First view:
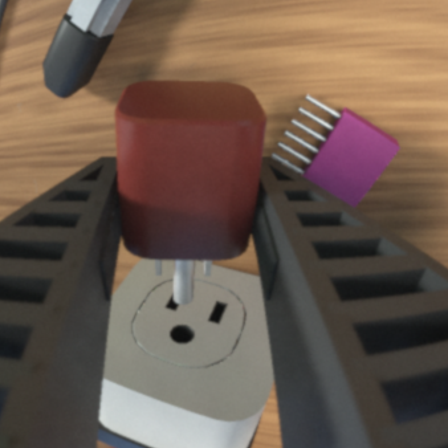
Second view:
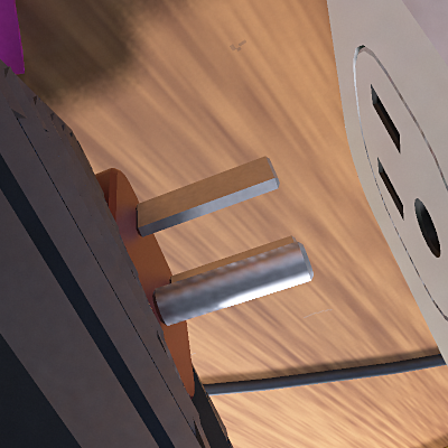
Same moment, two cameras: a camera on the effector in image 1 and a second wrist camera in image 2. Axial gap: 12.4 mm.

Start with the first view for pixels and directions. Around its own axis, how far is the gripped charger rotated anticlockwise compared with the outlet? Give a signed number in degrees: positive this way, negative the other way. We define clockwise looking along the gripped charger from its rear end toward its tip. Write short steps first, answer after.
Across its tip, its midline runs from [155, 281] to [210, 282]
Matched to the outlet, that would run from [157, 274] to [209, 289]
So it's rolled about 22° anticlockwise
Answer: +22
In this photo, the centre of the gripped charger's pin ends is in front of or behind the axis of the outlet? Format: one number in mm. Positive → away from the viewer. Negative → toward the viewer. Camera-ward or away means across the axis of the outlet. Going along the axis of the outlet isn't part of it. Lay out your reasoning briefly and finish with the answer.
The first view: tip at [183, 282], outlet at [190, 318]
The second view: tip at [296, 233], outlet at [405, 187]
Let g be the gap along the axis, d the offset away from the first view's camera, and s the offset to the right in the first view
s ≈ -2.4 mm
In the first view it looks 9.2 mm out along the axis: 0.65 g + 0.76 d + 0.01 s = 9.2
In the second view it looks 12.7 mm out along the axis: 0.98 g + 0.16 d - 0.11 s = 12.7
Solving: g = 12.4 mm, d = 1.5 mm
Answer: +1.5
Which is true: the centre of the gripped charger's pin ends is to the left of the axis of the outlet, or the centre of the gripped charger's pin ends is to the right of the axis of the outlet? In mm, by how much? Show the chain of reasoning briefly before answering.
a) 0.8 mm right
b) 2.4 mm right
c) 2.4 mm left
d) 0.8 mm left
Tip at [183, 282], outlet at [190, 318]
Gap along the axis ≈ 12.4 mm
Pushed straight in, it lands at [181, 313]
Its miss has a component of 8.7 px to the left
Scale that way ≈ 3.65 px/mm
Offset = 8.7 / 3.65 = 2.4 mm
Answer: c
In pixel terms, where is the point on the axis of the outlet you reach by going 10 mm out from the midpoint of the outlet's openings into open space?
[191, 293]
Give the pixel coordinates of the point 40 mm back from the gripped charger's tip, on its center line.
[188, 136]
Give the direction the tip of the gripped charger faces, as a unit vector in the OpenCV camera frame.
[-0.02, 0.87, 0.50]
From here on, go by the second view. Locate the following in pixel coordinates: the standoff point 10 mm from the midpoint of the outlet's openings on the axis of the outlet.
[315, 218]
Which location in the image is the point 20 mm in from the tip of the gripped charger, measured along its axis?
[143, 284]
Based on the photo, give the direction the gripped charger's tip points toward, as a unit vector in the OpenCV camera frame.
[0.91, -0.32, -0.27]
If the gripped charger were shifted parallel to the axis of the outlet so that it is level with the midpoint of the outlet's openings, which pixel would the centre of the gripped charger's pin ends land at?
[403, 197]
